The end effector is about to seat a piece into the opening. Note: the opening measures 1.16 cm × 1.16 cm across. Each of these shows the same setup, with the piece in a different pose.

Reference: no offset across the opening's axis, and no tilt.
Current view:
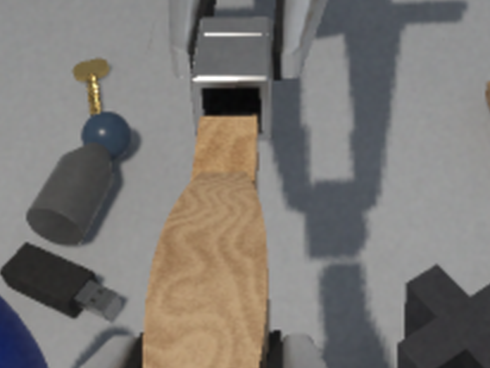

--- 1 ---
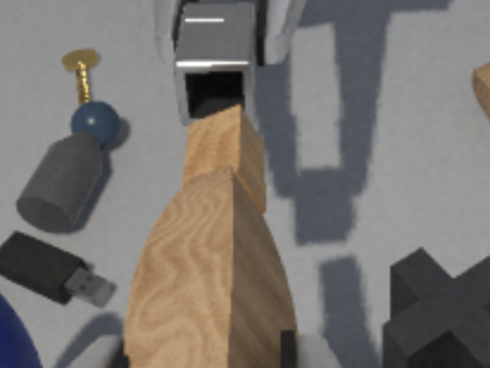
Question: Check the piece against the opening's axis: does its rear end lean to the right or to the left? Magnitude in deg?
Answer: 1 deg right
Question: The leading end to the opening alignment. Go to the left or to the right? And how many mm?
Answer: 3 mm left
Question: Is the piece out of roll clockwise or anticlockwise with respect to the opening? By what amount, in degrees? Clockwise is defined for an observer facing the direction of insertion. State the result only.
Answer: 24 deg anticlockwise
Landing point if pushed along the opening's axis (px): [230, 96]

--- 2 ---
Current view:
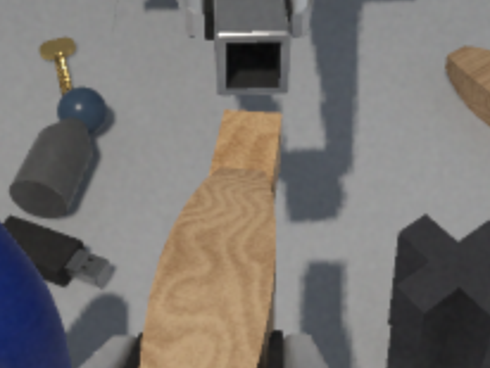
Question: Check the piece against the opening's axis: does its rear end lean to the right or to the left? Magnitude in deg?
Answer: 11 deg left
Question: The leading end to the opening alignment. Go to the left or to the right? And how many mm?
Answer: 1 mm right
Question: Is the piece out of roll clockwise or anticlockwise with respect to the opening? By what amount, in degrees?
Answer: 1 deg anticlockwise
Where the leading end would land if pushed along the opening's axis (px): [246, 66]

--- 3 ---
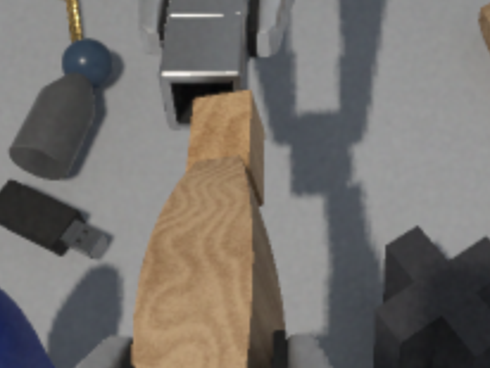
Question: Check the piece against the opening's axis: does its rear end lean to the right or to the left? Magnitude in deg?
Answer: 0 deg
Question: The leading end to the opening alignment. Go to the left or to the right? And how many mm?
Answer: 5 mm left
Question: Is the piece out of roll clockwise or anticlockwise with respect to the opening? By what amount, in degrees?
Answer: 11 deg anticlockwise
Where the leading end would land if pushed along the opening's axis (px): [231, 96]

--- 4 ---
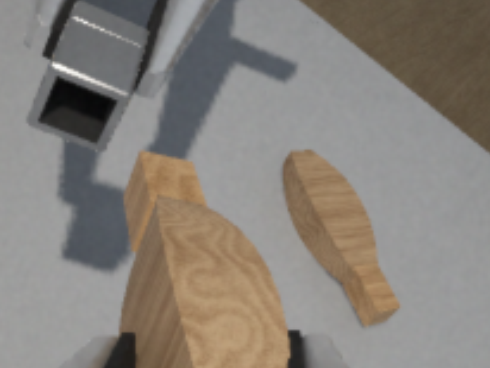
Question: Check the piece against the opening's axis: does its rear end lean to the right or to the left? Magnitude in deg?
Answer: 11 deg right
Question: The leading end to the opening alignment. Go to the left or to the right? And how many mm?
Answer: 18 mm left
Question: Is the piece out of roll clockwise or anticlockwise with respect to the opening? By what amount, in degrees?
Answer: 4 deg anticlockwise
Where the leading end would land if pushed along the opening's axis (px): [159, 170]

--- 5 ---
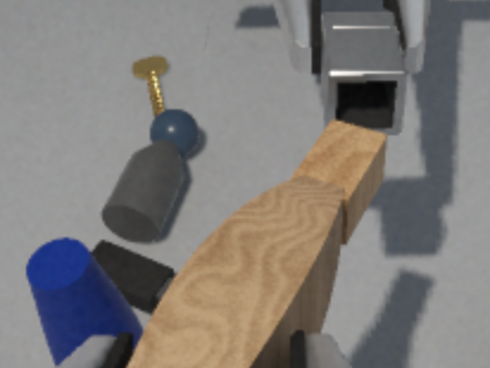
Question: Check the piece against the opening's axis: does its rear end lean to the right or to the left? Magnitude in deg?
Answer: 26 deg left
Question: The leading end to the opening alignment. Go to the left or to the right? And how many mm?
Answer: 2 mm right
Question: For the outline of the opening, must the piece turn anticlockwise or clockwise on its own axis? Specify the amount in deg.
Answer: 0 deg
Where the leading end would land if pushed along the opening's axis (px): [353, 106]

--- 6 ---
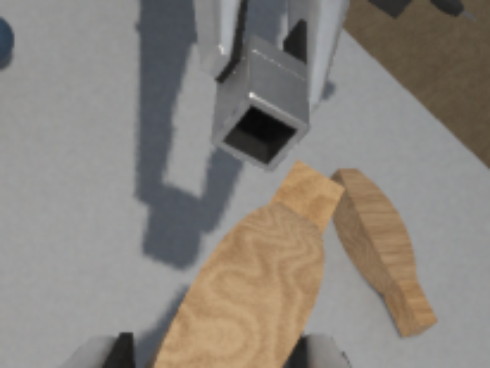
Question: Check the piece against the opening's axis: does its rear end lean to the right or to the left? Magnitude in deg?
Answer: 17 deg left
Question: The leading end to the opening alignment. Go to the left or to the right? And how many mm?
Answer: 10 mm left
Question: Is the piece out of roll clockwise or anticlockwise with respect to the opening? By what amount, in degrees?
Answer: 9 deg anticlockwise
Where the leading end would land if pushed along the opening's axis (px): [307, 144]

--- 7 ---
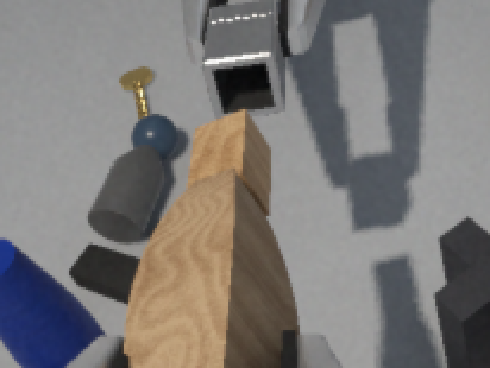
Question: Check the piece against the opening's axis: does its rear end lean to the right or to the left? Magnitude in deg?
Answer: 0 deg
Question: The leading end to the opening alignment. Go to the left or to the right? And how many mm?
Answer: 1 mm right
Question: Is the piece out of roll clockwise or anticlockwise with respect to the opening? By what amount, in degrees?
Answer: 16 deg anticlockwise
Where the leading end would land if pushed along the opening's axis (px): [238, 76]
